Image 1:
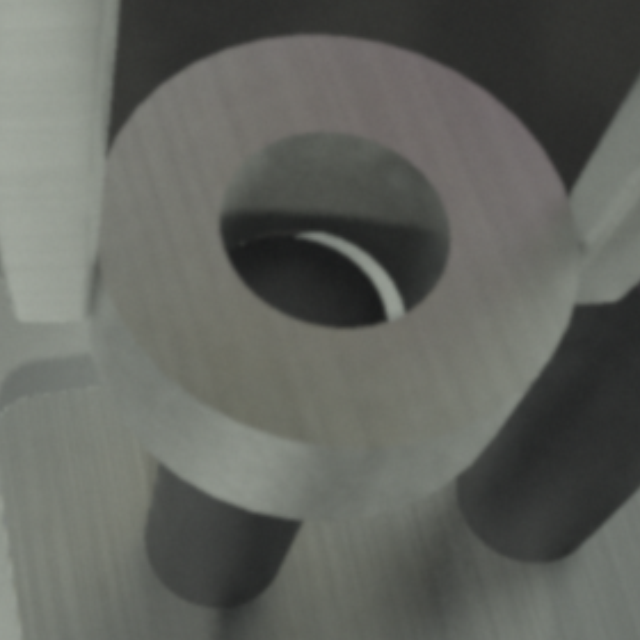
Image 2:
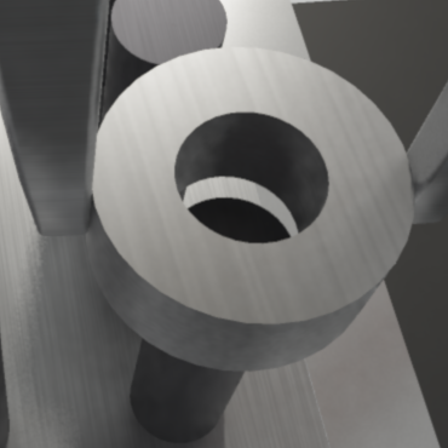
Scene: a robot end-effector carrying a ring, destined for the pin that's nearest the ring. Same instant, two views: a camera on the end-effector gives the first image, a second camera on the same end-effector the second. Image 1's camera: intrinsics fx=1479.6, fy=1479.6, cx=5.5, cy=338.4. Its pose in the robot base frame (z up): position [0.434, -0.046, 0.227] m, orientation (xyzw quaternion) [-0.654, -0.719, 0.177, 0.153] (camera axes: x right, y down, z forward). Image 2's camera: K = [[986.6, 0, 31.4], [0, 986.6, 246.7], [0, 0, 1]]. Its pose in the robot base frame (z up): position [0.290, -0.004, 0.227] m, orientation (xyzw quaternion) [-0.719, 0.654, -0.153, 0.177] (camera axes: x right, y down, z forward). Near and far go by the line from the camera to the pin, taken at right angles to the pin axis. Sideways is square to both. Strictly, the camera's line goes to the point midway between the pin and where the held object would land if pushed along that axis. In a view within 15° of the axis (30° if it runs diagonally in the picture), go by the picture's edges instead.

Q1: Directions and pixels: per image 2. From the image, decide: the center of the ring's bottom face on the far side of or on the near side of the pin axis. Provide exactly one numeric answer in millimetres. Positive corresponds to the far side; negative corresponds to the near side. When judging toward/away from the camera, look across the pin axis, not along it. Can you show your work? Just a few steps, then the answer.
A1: Image 2: leading end at [229, 235], pin at [230, 254]
Image 1: leading end at [301, 318], pin at [290, 319]
Let g be the gap along the axis, d the offset away from image 2's camera, and s the offset to the right in image 2
s ≈ -1.1 mm
In image 2 it looks 2.5 mm out along the axis: 0.48 g + 0.88 d + 0.01 s = 2.5
In image 1 it looks 0.4 mm out along the axis: 0.49 g - 0.87 d + 0.02 s = 0.4
Solving: g = 3.0 mm, d = 1.2 mm
=> 1.2

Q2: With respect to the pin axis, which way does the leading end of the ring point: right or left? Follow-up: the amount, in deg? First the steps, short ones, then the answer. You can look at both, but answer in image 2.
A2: Leading end at [229, 235]
10 mm back along its center line: [241, 203]
If it were straight, that would be at [241, 203]
The difference has a component of 0.0 px left
At about 7.17 px/mm, that's 0.0 / 7.17 = 0.0 mm
Its back end leans asin(0.0 / 10) = 0° that way
=> 0°
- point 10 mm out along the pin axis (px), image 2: [242, 223]
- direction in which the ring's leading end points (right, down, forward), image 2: [0.01, 0.45, 0.89]
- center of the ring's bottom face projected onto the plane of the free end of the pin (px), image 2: [226, 245]
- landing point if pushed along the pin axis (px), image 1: [296, 332]
